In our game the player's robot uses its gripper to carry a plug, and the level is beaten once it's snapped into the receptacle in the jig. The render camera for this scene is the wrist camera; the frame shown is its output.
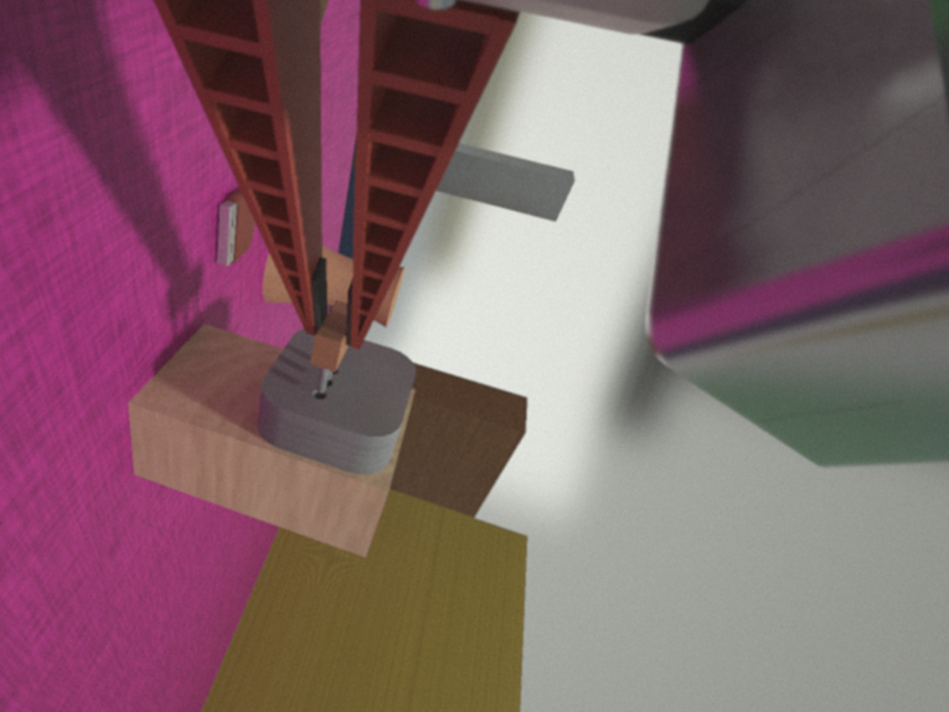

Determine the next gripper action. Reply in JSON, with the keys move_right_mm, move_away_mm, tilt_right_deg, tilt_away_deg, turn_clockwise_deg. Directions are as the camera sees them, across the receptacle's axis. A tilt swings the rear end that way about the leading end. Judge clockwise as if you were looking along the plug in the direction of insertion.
{"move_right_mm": 0.0, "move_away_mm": 0.1, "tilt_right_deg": 0, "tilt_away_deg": 0, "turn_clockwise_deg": 0}

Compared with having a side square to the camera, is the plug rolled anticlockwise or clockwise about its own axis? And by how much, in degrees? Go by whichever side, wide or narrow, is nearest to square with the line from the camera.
clockwise, 10 deg

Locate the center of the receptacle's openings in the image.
(326, 381)

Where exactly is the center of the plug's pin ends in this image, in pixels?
(327, 377)

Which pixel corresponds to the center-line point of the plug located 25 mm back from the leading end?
(338, 321)

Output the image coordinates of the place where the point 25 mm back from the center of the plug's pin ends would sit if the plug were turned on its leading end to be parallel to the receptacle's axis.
(338, 321)

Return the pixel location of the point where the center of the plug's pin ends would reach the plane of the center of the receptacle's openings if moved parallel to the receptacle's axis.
(326, 382)
